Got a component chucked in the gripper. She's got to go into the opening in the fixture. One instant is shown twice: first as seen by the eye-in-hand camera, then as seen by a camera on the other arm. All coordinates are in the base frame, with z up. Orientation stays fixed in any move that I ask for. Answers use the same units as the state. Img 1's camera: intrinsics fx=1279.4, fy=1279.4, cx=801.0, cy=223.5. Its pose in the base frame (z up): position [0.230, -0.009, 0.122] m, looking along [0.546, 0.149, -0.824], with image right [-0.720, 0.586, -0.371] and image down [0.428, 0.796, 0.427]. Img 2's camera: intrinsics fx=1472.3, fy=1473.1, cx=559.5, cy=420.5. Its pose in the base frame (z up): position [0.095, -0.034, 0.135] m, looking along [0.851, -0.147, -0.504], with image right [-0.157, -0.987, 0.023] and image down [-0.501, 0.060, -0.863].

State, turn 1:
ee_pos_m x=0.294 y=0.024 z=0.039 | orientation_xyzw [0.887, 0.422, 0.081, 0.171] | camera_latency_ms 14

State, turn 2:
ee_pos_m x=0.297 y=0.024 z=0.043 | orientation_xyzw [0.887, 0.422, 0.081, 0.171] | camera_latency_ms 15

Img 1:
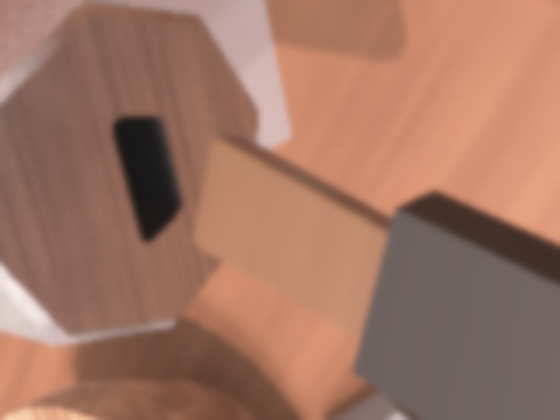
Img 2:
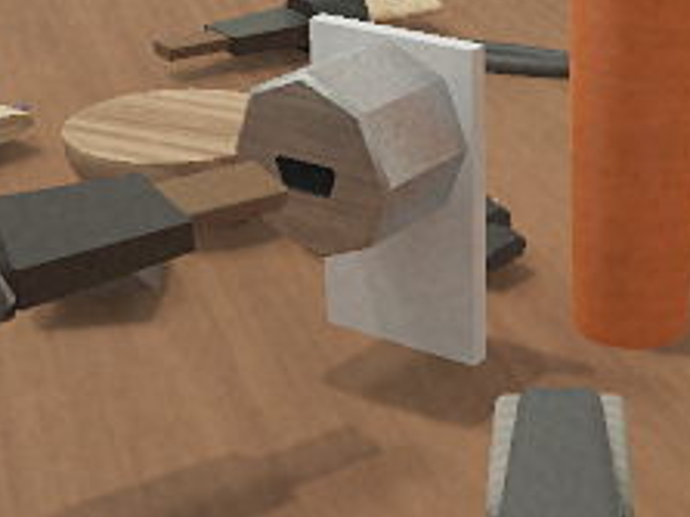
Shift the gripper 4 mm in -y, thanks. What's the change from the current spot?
x=0.000 y=-0.004 z=0.000
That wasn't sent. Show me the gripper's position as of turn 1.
x=0.294 y=0.024 z=0.039
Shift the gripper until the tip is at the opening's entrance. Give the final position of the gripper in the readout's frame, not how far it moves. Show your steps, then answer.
Now at x=0.297 y=0.024 z=0.043
Move by x=0.010 y=-0.006 z=-0.003
x: 0.297 + 0.010 = 0.307
y: 0.024 - 0.006 = 0.018
z: 0.043 - 0.003 = 0.040
Answer: x=0.307 y=0.018 z=0.040
